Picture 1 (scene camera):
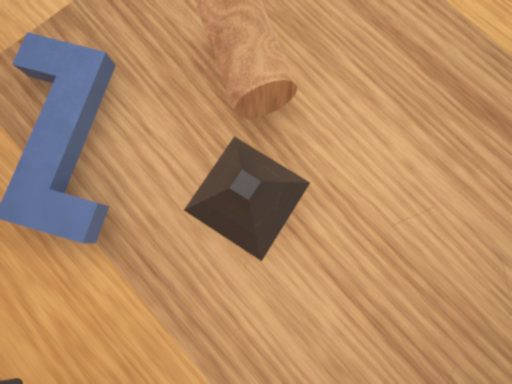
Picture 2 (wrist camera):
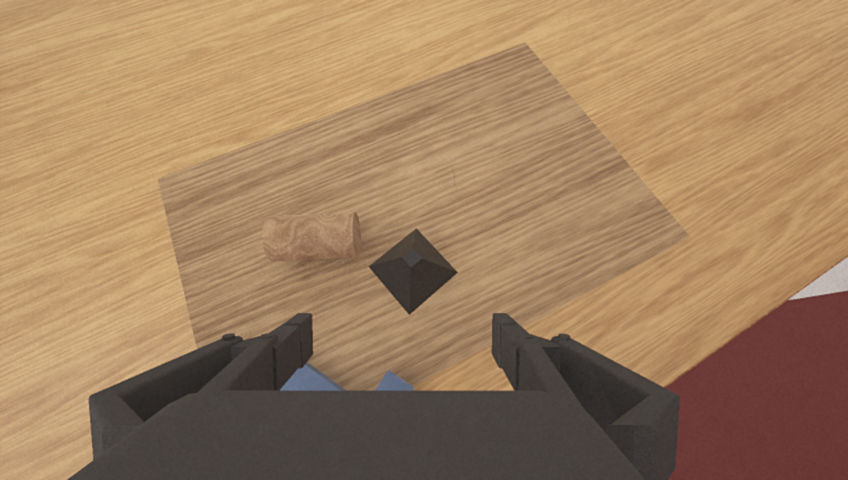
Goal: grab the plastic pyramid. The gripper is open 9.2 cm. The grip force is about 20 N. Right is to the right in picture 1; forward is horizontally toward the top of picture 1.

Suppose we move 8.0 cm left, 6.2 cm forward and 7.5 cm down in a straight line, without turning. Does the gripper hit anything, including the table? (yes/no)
no
